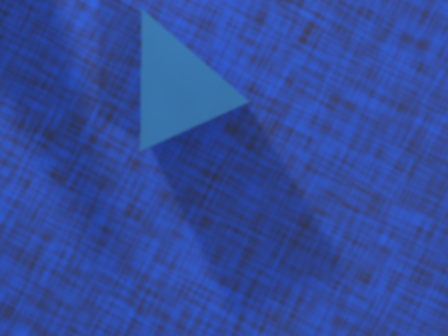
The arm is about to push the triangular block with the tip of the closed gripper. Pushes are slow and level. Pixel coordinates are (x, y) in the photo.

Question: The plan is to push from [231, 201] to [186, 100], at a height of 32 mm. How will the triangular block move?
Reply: It slides along with almost no turn.
